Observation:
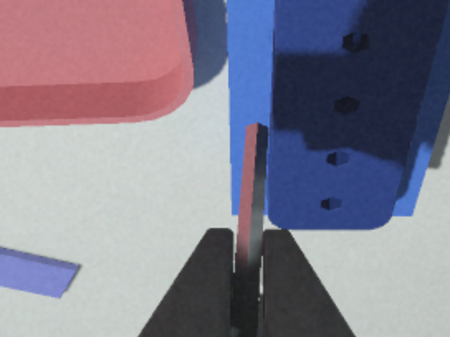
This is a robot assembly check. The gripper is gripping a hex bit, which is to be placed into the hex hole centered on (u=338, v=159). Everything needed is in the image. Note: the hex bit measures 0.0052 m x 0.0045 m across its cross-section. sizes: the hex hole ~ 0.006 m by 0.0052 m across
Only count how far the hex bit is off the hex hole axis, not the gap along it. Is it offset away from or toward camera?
Toward
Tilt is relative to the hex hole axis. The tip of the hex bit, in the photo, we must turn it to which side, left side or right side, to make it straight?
left
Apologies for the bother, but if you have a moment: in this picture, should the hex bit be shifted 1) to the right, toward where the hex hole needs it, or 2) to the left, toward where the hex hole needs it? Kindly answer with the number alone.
1
